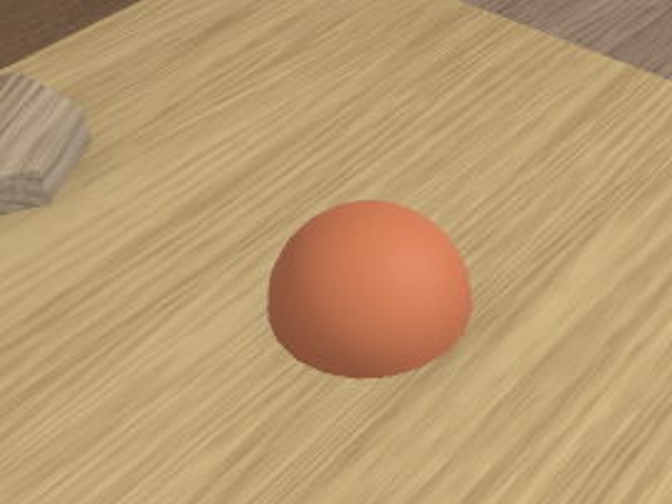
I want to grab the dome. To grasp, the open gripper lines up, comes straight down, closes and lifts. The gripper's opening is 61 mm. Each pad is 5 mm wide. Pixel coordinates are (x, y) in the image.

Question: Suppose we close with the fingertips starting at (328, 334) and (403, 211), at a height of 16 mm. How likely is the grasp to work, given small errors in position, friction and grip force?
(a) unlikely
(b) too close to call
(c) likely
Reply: b
